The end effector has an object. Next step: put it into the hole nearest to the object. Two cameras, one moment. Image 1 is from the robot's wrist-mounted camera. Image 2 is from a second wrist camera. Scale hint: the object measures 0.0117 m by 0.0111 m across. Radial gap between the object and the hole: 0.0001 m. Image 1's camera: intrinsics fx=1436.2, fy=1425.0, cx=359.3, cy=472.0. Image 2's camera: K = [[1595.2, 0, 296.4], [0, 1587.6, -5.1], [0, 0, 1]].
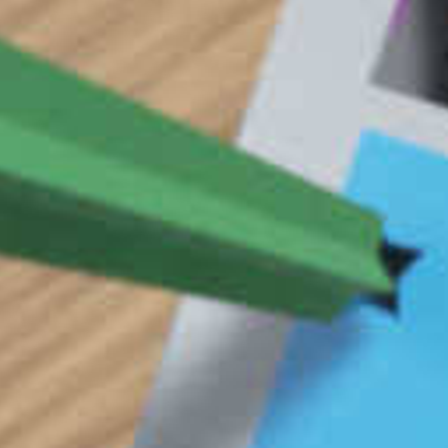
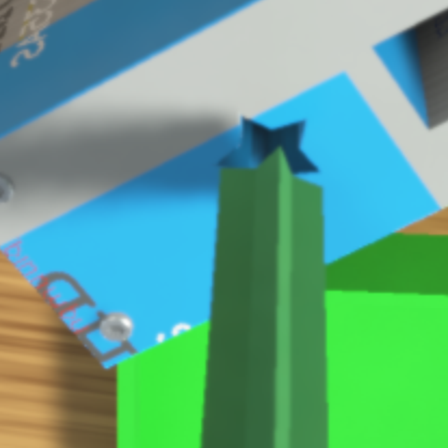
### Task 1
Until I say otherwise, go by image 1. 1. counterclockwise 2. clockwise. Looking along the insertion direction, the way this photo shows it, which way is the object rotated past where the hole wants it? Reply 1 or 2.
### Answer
1

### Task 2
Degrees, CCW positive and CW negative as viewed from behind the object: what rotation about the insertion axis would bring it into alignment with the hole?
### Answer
-28°
